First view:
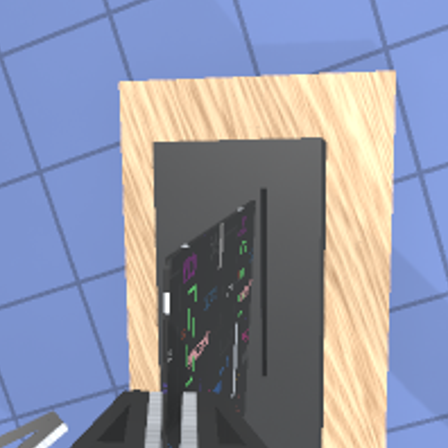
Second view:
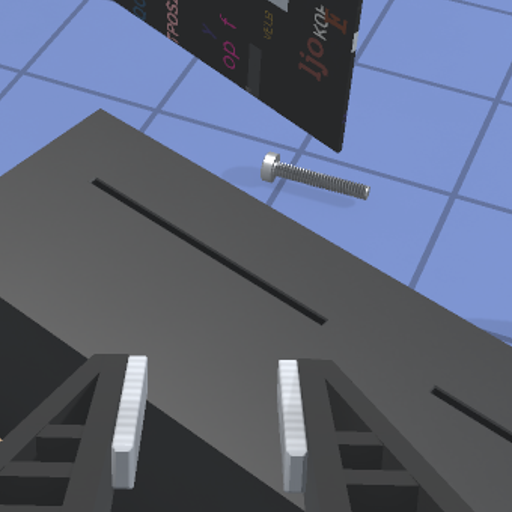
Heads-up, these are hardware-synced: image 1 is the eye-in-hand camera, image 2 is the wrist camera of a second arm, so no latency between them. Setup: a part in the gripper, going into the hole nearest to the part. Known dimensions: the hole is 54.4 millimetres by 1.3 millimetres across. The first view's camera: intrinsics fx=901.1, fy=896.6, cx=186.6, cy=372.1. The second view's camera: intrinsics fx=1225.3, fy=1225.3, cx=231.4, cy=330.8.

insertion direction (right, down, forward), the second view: [-0.01, 0.66, 0.75]
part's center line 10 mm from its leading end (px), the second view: (206, 9)
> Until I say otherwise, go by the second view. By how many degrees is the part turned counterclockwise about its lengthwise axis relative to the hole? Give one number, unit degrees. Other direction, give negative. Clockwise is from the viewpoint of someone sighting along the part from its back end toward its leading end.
-4
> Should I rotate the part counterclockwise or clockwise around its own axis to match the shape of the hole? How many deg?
counterclockwise, 4 degrees
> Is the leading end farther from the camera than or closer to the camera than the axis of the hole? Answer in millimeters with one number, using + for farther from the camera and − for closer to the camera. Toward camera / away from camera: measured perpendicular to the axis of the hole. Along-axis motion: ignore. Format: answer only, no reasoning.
-1
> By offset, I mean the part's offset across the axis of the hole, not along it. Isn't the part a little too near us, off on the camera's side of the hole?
Yes
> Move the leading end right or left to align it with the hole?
left
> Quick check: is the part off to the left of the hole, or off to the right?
It's off to the right.
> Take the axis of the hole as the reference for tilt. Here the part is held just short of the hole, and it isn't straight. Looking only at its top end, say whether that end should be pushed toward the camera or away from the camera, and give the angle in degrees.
Away from the camera, 4°
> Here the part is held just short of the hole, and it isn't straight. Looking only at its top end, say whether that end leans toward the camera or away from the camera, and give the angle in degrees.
Toward the camera, 4°
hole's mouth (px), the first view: (263, 284)
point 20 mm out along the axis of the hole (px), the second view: (201, 161)
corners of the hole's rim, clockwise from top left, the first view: (261, 192), (266, 192), (266, 373), (261, 372)
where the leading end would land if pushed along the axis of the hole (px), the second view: (207, 250)
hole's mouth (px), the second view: (202, 247)
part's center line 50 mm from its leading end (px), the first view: (208, 366)
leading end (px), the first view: (248, 310)
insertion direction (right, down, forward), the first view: [0.17, -0.22, 0.96]
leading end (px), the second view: (206, 62)
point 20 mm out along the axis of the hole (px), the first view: (256, 294)
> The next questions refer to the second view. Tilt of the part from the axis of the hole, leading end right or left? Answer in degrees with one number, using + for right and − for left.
-1
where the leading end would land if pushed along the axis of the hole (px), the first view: (263, 289)
